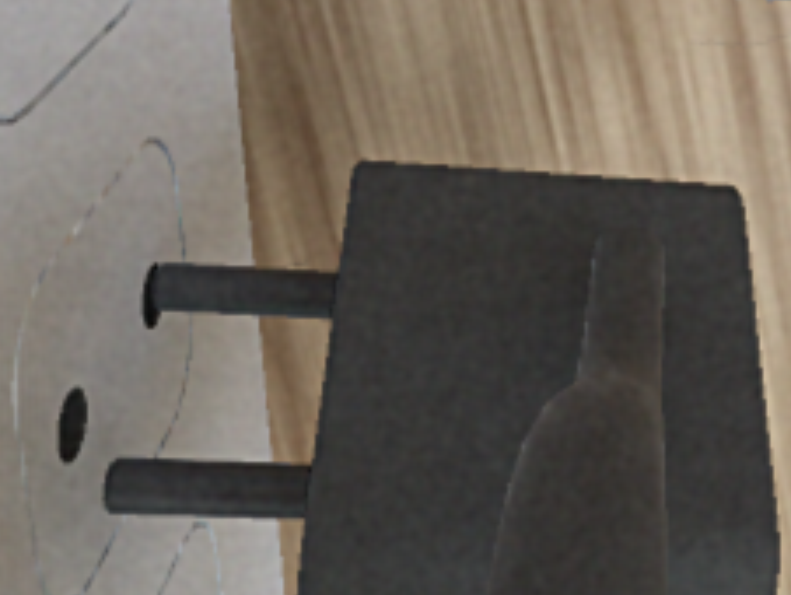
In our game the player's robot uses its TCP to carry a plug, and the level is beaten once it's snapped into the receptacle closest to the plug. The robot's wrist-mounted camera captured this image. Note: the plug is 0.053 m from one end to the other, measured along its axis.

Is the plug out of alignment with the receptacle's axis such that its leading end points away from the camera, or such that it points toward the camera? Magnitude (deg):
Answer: Toward, 10 deg
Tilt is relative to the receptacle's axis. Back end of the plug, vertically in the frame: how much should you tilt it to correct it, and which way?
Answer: 3°, up
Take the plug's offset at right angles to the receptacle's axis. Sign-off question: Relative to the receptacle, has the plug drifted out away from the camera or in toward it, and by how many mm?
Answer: Out away from the camera, 1 mm
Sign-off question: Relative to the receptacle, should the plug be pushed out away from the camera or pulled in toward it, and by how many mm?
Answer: In toward the camera, 1 mm
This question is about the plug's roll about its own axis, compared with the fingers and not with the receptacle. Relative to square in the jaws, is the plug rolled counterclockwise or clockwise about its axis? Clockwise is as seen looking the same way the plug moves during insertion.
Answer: Counterclockwise
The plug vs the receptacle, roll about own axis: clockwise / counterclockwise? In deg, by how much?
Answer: Counterclockwise, 24 deg
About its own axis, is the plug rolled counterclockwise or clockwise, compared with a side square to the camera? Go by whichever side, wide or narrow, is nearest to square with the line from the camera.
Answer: Clockwise
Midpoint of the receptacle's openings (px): (115, 355)
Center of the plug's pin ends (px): (132, 380)
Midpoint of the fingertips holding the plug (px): (631, 407)
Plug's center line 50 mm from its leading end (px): (705, 405)
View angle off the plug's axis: 81 deg
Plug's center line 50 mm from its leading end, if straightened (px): (716, 380)
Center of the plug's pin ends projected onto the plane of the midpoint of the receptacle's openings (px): (119, 380)
